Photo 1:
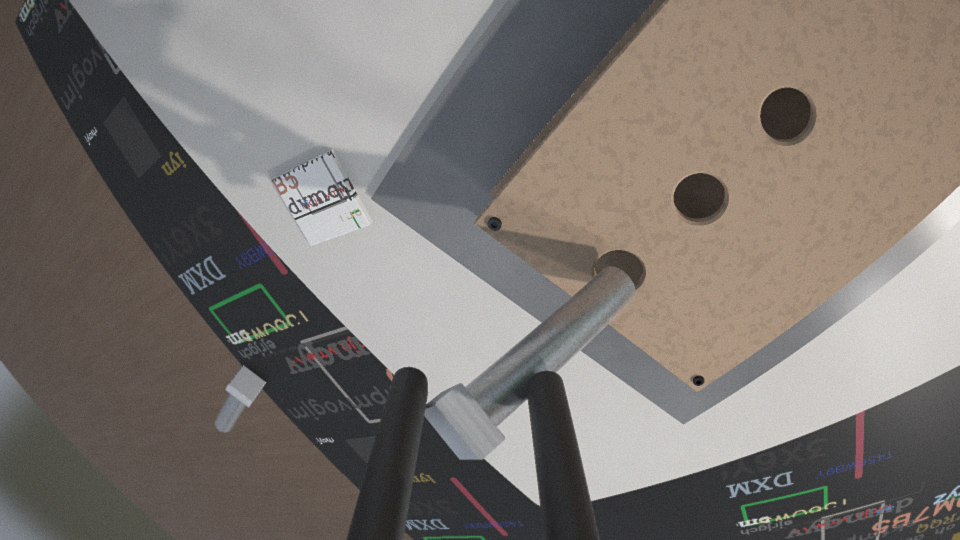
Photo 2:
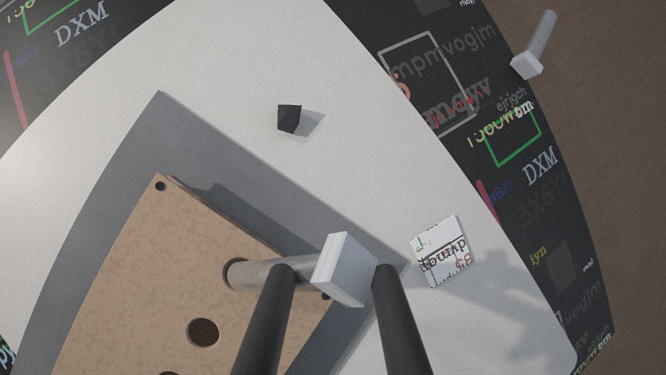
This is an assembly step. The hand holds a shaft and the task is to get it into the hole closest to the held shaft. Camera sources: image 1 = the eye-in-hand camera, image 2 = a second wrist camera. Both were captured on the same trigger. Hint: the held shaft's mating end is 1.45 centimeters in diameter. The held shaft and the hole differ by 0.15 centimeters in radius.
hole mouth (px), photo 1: (618, 272)
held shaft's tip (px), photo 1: (618, 284)
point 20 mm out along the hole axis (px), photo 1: (617, 307)
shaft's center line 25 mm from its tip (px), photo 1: (571, 327)
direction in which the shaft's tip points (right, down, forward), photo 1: [0.72, -0.52, 0.46]
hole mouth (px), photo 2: (240, 274)
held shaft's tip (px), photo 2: (240, 276)
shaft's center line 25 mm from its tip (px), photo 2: (268, 275)
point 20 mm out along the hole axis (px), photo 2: (239, 283)
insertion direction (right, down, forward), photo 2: [-0.22, 0.04, 0.97]
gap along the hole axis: 6.6 mm
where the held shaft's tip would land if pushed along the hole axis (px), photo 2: (240, 273)
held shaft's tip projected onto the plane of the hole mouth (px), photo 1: (618, 273)

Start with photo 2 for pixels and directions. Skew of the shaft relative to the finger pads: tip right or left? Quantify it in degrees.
45° left

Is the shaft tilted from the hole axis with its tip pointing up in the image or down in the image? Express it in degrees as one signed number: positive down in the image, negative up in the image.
10

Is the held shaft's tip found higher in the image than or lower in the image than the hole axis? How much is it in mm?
0.5 mm higher

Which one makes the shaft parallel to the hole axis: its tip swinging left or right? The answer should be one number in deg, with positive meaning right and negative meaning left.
33

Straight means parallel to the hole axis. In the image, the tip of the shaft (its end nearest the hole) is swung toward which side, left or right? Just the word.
left
